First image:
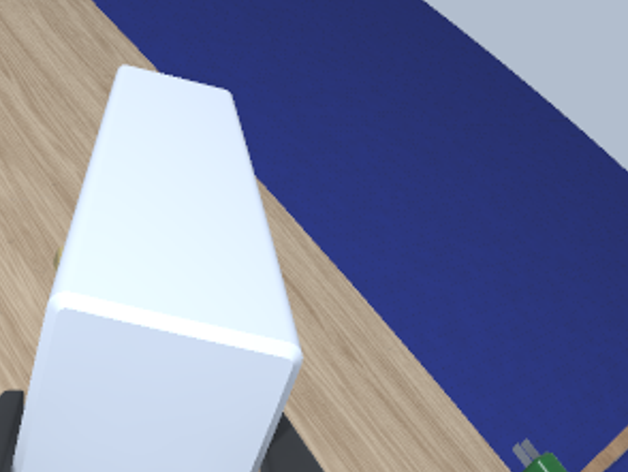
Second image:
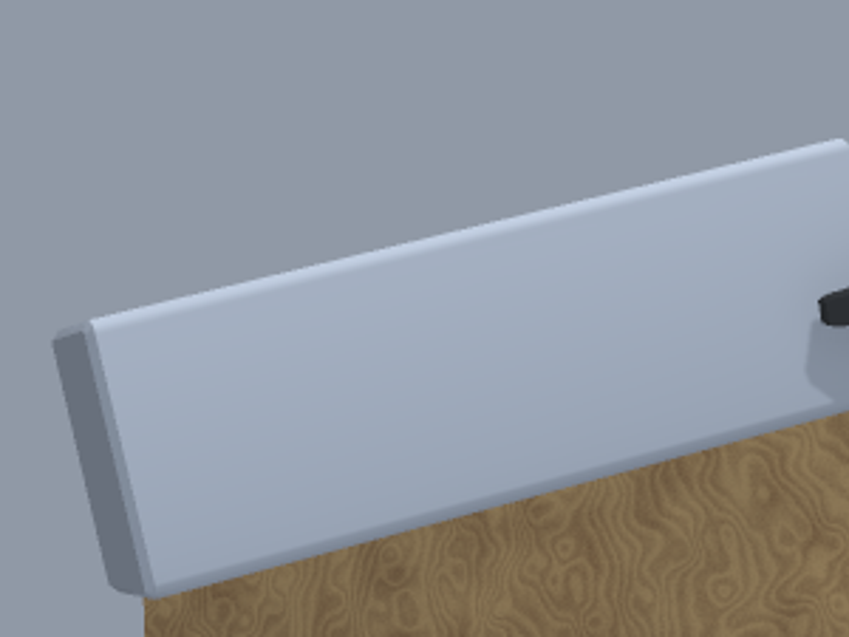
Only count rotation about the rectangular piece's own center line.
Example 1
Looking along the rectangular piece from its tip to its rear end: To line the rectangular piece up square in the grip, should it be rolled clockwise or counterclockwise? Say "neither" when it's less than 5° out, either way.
clockwise
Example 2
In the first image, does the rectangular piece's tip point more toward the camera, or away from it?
away
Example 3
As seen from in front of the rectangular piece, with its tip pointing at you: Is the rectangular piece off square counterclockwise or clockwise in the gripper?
counterclockwise
